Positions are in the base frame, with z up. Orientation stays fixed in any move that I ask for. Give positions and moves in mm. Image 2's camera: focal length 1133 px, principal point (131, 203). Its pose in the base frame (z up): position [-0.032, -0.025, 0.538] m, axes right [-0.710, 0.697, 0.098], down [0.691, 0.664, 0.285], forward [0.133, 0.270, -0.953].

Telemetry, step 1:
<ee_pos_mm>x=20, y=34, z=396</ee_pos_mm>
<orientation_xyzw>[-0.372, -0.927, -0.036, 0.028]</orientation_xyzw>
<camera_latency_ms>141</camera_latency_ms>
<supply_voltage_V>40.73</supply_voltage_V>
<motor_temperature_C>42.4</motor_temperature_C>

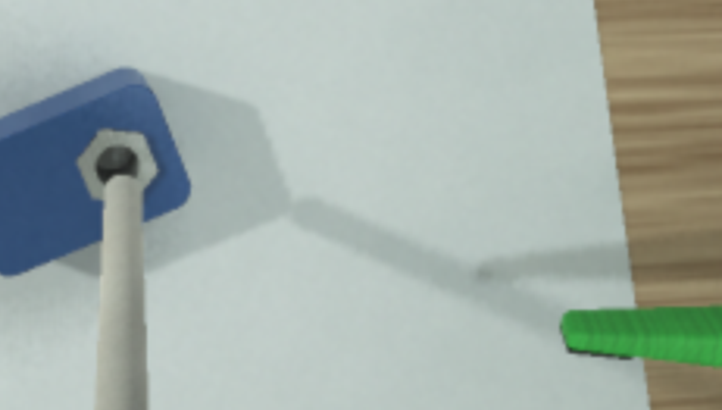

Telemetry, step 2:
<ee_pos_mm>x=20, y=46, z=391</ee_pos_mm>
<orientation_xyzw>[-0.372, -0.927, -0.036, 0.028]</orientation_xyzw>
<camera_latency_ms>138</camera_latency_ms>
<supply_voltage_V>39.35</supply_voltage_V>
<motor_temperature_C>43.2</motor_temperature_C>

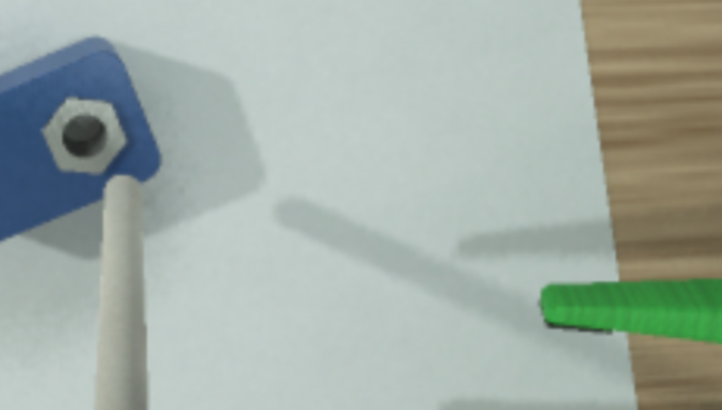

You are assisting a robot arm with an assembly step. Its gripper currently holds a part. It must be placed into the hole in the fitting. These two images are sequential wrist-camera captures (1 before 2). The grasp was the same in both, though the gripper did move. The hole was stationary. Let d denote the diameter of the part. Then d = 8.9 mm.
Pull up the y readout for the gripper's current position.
46 mm
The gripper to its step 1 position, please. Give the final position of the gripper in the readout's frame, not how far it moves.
x=20, y=34, z=396
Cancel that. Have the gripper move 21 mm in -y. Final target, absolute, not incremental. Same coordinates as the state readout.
x=20, y=25, z=391
